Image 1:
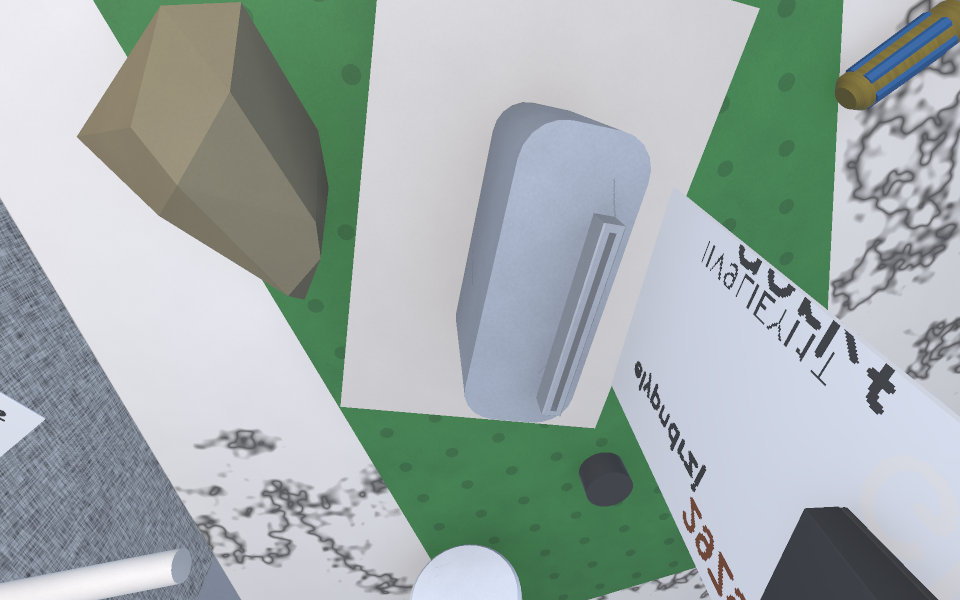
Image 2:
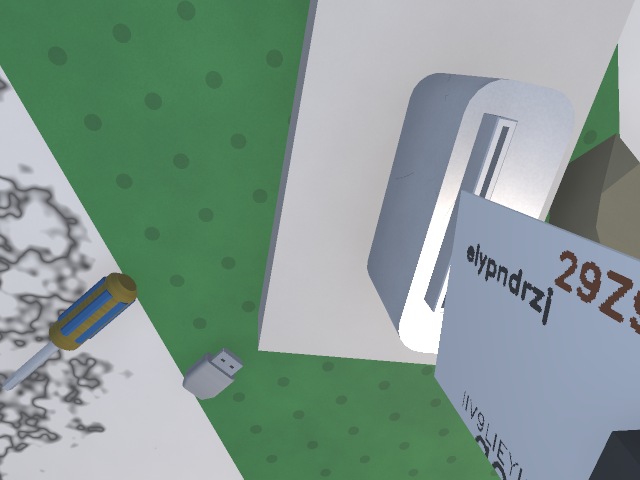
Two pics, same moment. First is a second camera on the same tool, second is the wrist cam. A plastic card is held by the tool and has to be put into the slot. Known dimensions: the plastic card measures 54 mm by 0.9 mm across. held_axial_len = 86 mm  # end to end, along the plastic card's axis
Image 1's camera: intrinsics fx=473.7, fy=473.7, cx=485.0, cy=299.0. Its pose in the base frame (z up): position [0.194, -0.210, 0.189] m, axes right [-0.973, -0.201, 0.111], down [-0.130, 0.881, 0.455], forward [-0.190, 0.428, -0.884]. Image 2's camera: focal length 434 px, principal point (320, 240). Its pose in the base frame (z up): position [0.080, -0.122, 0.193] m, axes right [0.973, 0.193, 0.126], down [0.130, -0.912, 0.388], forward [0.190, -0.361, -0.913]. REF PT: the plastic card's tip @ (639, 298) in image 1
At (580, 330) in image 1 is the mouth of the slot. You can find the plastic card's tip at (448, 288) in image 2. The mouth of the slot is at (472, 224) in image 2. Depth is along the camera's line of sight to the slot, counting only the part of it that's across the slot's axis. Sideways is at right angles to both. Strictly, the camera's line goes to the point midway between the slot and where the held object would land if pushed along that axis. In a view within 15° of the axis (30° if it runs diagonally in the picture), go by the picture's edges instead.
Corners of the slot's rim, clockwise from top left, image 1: (608, 234), (615, 235), (556, 410), (550, 409)
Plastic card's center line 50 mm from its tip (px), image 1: (766, 484)
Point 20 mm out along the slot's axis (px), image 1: (605, 375)
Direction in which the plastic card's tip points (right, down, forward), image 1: [-0.10, -0.55, 0.83]
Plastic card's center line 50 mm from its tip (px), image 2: (575, 411)
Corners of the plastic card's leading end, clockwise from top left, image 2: (460, 195), (463, 195), (437, 371), (434, 371)
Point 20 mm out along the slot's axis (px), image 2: (509, 254)
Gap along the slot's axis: 10.3 mm
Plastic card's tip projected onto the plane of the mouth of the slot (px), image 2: (434, 271)
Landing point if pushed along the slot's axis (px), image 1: (623, 280)
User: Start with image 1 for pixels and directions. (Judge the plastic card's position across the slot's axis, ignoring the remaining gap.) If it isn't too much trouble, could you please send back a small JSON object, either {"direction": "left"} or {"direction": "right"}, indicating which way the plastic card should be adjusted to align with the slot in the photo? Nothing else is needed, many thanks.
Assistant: {"direction": "left"}
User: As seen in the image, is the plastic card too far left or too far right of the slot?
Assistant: Too far right
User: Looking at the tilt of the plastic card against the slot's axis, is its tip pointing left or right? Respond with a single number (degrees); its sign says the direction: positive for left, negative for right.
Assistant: -4
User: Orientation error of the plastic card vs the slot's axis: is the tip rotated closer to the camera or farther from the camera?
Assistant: Closer
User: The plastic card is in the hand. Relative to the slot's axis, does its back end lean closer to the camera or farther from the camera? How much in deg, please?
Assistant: Farther, 5°
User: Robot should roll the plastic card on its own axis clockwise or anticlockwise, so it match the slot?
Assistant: clockwise
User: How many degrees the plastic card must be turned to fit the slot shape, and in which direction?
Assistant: 7° clockwise
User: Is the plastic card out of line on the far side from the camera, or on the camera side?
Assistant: On the camera side, 5.6 mm.
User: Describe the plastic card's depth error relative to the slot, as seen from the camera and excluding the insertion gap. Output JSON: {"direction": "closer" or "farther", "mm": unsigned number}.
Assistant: {"direction": "closer", "mm": 5.6}
